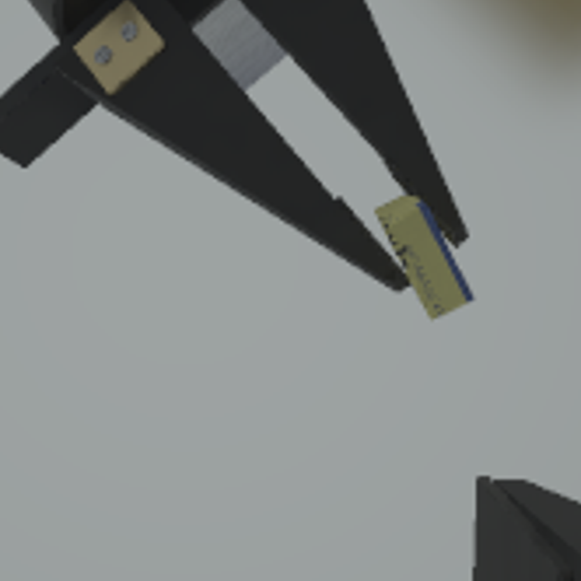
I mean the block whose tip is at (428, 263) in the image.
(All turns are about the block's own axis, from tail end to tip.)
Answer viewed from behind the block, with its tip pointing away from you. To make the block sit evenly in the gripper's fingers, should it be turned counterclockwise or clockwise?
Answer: clockwise
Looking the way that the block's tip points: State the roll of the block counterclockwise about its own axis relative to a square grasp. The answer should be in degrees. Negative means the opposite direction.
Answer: 13
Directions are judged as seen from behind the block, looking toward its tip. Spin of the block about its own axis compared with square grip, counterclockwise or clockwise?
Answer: counterclockwise
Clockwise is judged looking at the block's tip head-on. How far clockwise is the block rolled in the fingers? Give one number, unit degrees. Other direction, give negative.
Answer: 13
